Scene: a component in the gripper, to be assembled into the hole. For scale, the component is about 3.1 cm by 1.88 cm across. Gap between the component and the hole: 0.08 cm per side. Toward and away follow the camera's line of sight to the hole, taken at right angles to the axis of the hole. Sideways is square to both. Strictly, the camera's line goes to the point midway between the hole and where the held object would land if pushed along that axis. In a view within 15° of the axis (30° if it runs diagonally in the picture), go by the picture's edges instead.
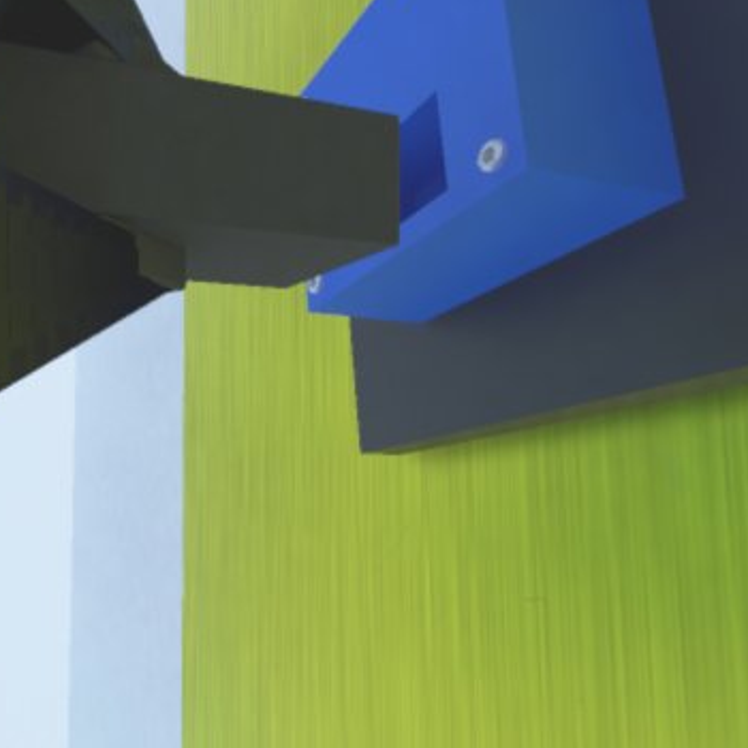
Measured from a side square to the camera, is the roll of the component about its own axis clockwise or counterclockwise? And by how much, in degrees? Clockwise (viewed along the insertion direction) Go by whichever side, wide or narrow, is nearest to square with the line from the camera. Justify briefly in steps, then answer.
Across its tip, its midline runs from [339, 265] to [339, 164]
Square to the camera, that would run from [328, 266] to [350, 160]
So it's rolled about 21° counterclockwise
So: 21° counterclockwise

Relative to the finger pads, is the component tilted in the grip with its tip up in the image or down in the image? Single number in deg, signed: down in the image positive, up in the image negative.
2

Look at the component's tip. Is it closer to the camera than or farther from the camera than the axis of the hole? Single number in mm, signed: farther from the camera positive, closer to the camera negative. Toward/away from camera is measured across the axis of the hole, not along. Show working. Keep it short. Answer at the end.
Tip at [339, 214], hole at [385, 186]
Gap along the axis ≈ 23.9 mm
Pushed straight in, it lands at [455, 231]
Its miss has a component of 80.5 px closer to the camera
Scale that way ≈ 3.27 px/mm
Offset = 80.5 / 3.27 = 24.6 mm
So: -24.6

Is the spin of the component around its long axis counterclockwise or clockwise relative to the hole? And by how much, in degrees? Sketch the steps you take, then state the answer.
Across its tip, its midline runs from [339, 265] to [339, 164]
Matched to the hole, that would run from [344, 262] to [333, 168]
So it's rolled about 10° clockwise
So: 10° clockwise

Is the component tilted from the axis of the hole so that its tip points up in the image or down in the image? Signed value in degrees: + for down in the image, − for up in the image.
-1

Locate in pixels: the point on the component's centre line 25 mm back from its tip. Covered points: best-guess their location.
[201, 197]

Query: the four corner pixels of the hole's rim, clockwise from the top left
[337, 183], [436, 90], [447, 189], [343, 264]

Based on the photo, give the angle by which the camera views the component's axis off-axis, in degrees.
57

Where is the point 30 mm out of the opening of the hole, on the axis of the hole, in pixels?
[254, 164]

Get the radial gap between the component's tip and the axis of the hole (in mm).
25.3
